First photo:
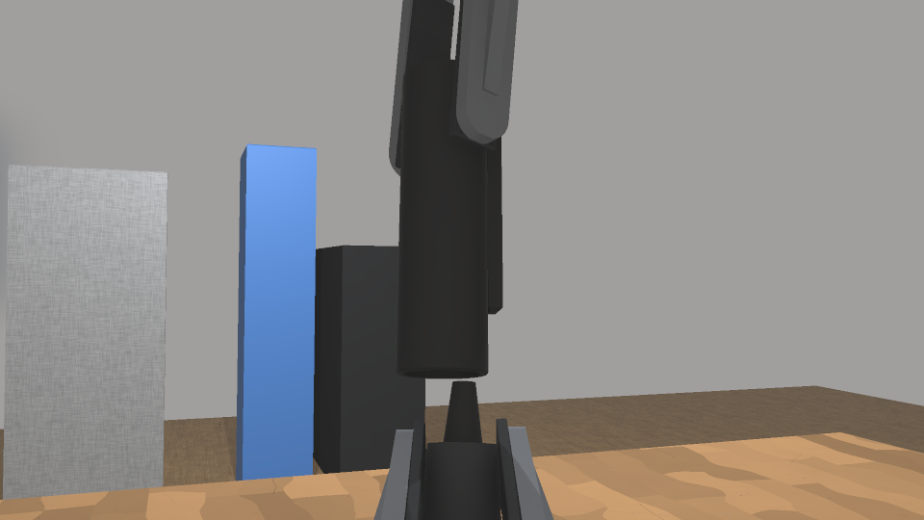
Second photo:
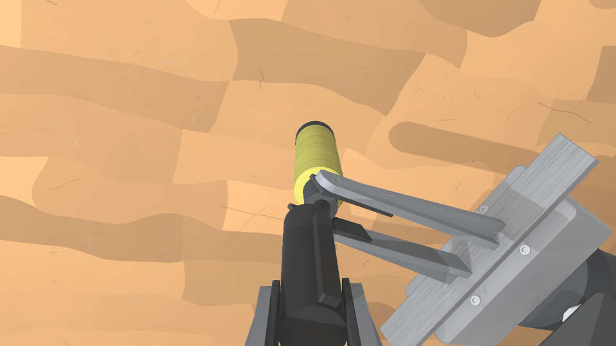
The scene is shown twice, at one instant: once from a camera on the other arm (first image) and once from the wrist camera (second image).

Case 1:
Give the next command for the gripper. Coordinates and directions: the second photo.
Shift the held cap 4.8 mm right and 0.9 mm to the near side. Then guide it straight on.
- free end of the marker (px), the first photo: (464, 382)
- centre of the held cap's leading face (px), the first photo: (441, 374)
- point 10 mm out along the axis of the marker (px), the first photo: (465, 320)
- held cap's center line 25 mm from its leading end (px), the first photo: (443, 228)
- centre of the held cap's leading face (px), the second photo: (307, 225)
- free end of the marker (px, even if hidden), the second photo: (322, 219)
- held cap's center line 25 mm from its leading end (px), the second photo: (309, 267)
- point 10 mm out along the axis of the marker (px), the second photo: (323, 233)
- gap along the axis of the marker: 1.6 mm
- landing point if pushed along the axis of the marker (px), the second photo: (307, 222)
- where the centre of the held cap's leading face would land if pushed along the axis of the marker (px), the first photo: (441, 384)

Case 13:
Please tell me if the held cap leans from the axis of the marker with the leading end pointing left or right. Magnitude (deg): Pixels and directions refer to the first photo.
1 degree right
